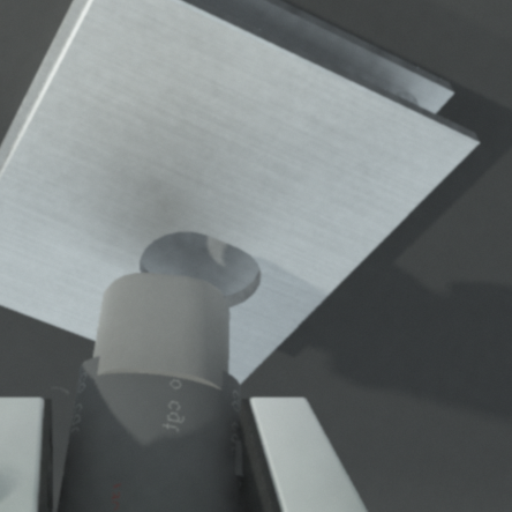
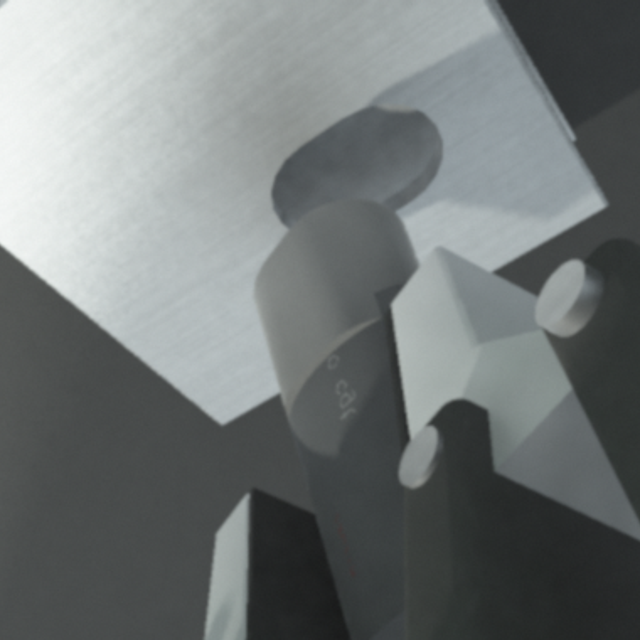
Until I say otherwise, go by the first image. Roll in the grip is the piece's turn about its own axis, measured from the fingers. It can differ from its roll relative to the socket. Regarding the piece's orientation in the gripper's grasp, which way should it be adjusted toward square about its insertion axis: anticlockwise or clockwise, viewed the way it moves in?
Clockwise
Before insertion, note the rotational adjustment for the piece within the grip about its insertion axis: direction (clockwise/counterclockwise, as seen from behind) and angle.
Clockwise, 2°
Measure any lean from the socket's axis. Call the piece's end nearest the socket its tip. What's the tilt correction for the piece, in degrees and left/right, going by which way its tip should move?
4° left
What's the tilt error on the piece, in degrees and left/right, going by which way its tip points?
4° right
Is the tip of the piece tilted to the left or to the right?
The tip is tilted to the right.
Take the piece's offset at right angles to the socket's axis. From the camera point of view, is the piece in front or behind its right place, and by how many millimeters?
In front, 2.8 mm
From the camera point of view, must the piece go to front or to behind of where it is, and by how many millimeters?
To behind, 2.8 mm
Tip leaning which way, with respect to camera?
Toward the camera.
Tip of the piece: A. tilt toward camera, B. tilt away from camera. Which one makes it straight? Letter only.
B
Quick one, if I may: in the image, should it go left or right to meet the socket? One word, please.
right
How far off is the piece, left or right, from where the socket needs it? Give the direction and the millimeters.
5.3 mm left
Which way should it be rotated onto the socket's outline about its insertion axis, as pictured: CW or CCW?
CW
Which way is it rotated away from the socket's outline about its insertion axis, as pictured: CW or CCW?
CCW
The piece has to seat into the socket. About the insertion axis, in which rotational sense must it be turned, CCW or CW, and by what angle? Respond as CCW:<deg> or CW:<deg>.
CW:25
